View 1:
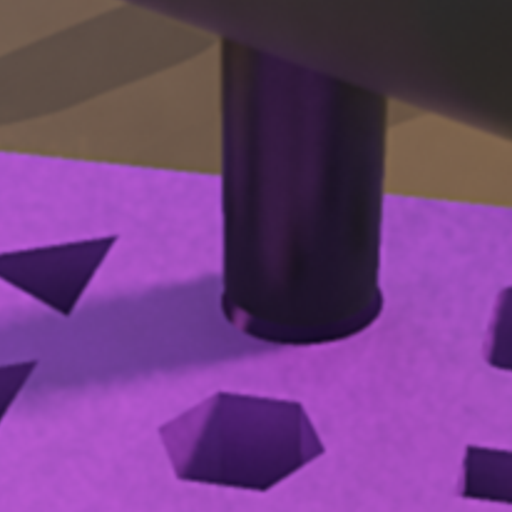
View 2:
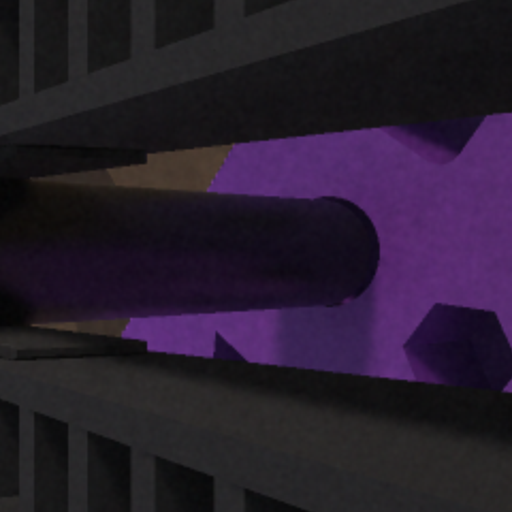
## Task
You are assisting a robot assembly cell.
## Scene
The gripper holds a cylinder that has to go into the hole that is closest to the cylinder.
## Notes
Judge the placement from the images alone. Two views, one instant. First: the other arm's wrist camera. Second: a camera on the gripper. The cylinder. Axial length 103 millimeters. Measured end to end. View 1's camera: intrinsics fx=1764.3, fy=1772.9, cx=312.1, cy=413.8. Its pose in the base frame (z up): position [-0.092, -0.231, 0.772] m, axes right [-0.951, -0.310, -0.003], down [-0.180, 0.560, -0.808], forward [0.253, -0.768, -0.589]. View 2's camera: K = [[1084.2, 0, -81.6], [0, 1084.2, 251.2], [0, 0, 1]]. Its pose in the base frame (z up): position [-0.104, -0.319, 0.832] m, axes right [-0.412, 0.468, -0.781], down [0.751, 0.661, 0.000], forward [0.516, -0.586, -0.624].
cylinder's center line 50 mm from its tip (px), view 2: (138, 252)
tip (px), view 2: (318, 252)
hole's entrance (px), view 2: (327, 251)
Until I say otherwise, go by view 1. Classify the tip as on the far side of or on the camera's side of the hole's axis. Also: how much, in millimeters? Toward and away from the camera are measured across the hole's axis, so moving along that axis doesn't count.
0 mm
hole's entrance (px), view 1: (302, 299)
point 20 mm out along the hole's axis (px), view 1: (300, 144)
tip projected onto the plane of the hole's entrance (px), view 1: (300, 301)
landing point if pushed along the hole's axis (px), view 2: (328, 252)
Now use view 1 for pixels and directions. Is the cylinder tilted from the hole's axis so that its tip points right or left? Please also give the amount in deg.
left, 1°
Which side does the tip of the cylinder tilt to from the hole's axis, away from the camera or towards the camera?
away
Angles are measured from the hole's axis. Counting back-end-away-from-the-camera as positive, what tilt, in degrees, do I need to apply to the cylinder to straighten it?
3 degrees
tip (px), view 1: (300, 279)
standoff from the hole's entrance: 3 mm
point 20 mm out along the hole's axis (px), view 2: (258, 251)
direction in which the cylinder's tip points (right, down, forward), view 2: [0.74, 0.00, 0.67]
